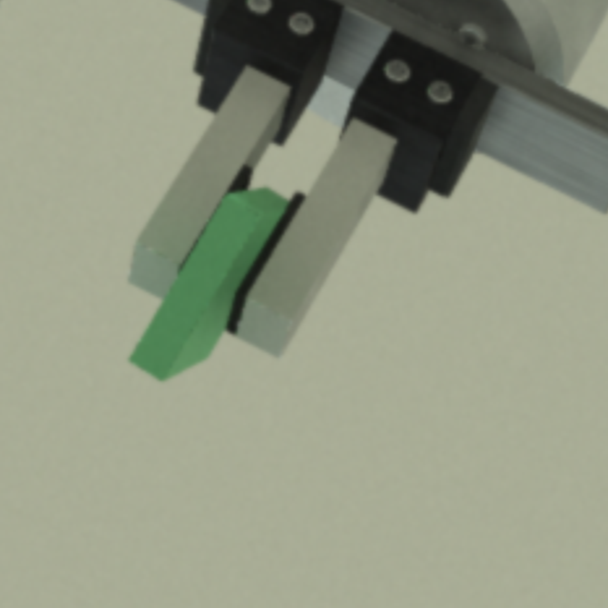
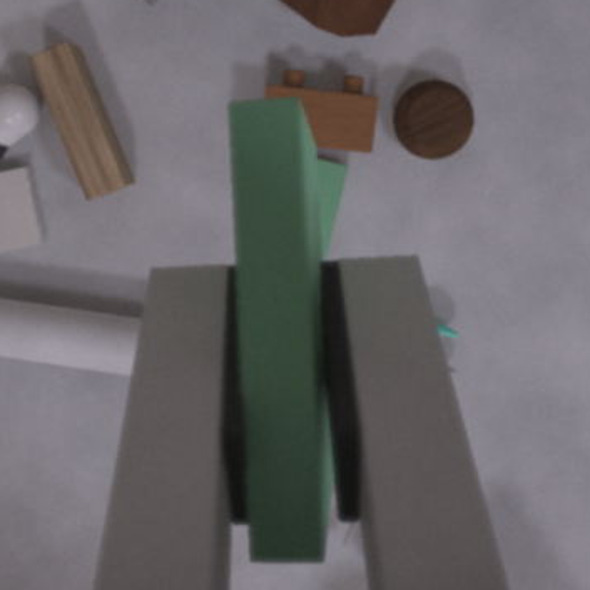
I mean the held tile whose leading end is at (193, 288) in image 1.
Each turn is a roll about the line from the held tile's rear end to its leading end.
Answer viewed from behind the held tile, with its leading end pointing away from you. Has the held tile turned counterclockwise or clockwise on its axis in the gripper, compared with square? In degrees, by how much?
4.8° counterclockwise
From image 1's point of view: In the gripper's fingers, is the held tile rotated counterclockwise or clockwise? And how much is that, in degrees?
4.8° clockwise
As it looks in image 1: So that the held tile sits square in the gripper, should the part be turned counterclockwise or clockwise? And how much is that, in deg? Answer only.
4.8° counterclockwise
